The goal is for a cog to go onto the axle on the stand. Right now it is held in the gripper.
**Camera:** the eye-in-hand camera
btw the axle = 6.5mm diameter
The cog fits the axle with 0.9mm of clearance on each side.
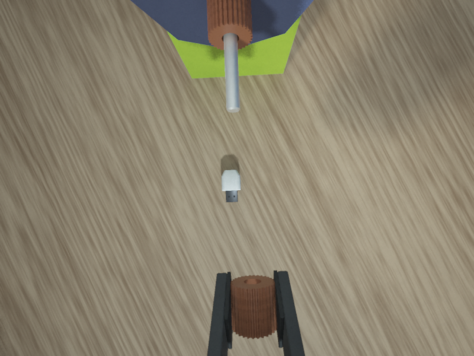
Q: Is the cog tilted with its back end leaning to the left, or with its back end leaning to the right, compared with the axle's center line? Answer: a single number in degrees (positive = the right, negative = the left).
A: 0

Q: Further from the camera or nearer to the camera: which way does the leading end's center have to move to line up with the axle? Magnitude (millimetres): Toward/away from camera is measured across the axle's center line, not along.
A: 2.6 mm nearer

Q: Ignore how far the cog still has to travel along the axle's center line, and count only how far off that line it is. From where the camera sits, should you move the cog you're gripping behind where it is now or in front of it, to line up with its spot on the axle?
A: In front

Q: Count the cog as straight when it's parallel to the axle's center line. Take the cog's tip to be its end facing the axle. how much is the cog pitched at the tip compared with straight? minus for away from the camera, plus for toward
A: -5°

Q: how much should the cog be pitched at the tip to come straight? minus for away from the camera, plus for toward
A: +5°
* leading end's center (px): [252, 281]
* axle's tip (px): [233, 110]
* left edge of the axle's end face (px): [228, 111]
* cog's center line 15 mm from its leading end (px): [253, 314]
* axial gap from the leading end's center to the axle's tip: 81.1 mm
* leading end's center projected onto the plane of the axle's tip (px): [245, 112]
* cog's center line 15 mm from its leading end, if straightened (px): [253, 313]
